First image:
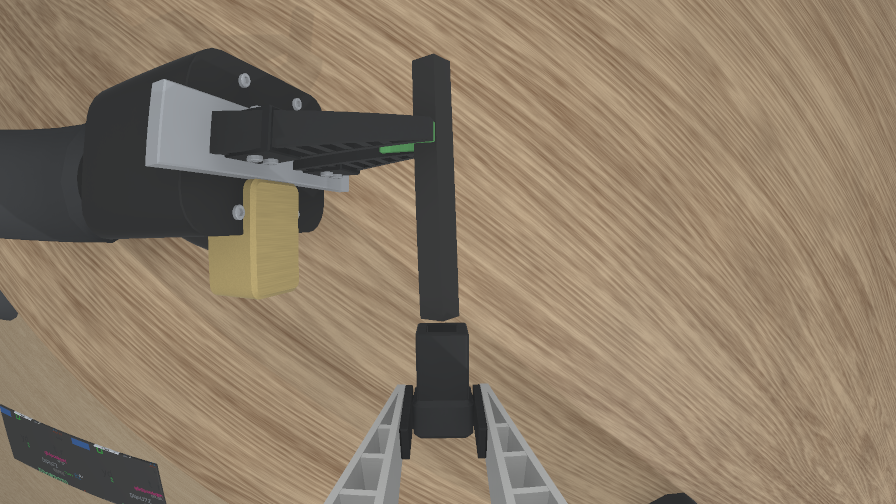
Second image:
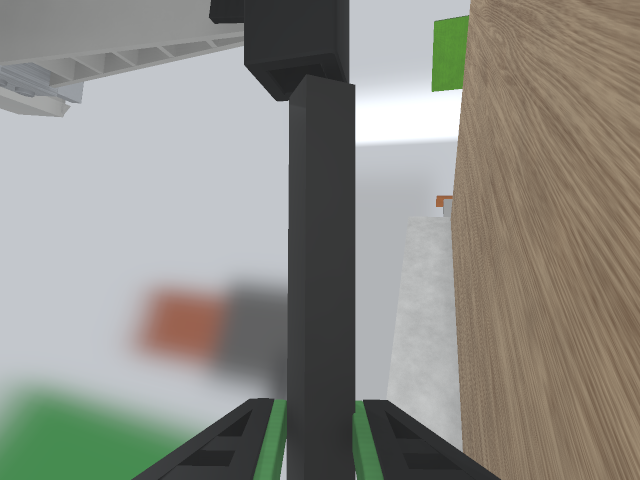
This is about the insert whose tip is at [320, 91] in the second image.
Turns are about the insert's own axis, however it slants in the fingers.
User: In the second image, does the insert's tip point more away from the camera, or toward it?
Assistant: away
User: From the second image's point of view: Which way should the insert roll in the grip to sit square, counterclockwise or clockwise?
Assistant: counterclockwise
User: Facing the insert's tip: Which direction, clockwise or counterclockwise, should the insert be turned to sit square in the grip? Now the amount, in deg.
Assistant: clockwise, 23°
